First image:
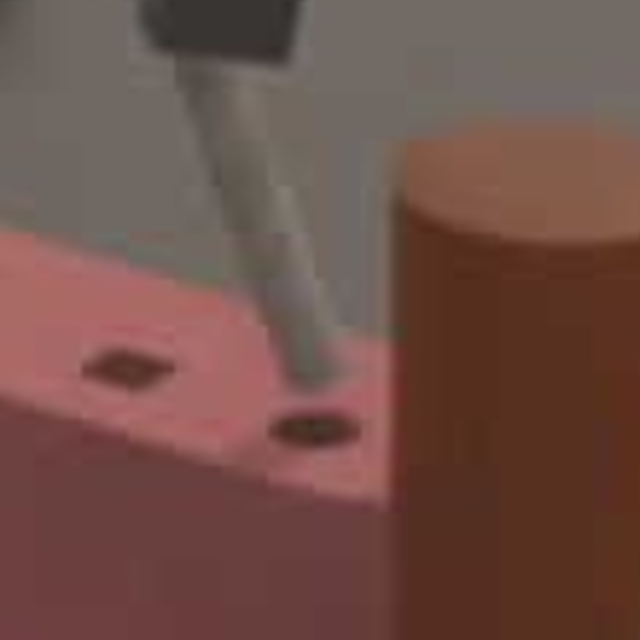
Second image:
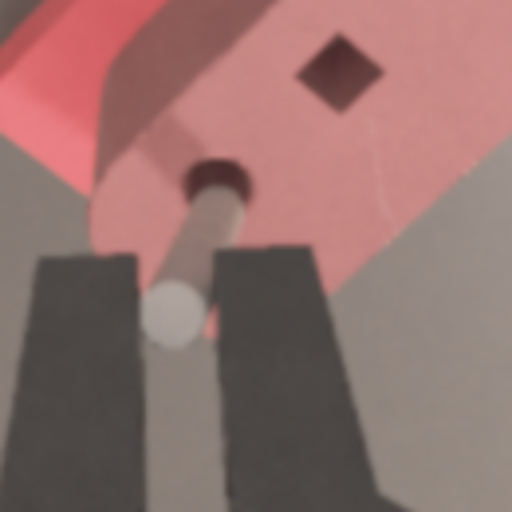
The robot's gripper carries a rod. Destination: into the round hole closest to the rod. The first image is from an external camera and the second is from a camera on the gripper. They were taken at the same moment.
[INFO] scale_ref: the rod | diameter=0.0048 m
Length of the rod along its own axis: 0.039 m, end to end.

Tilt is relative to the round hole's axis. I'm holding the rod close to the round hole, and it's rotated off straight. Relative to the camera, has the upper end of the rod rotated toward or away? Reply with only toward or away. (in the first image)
toward
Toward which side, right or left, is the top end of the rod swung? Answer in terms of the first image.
left
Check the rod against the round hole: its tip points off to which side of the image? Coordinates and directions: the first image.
Right
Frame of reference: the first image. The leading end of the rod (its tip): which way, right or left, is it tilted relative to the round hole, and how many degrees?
Right, 19°
